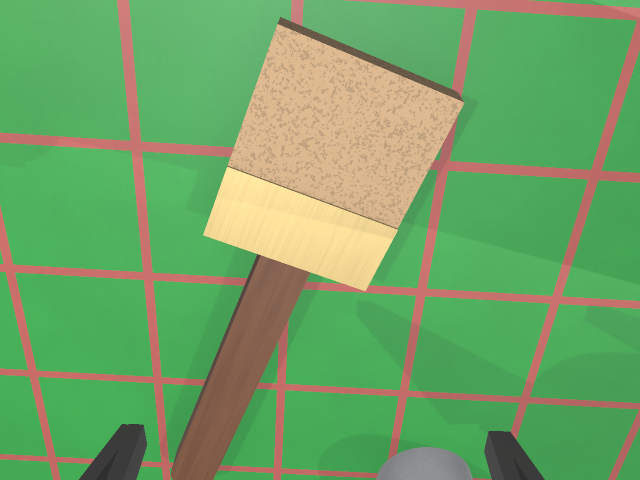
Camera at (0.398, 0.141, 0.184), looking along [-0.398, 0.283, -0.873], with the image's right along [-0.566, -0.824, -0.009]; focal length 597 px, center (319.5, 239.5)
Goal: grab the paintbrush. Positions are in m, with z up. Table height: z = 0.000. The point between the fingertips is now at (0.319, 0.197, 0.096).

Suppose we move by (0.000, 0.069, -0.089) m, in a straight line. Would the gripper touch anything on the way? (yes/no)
yes

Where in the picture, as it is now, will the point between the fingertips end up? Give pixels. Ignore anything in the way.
(165, 324)

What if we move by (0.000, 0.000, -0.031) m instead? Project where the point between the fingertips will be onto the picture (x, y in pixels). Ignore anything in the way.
(317, 341)

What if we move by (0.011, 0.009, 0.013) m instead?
(239, 474)

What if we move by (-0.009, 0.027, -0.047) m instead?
(259, 367)

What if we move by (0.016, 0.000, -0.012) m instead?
(273, 351)

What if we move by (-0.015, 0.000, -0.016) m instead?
(352, 423)

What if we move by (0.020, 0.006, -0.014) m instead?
(241, 346)
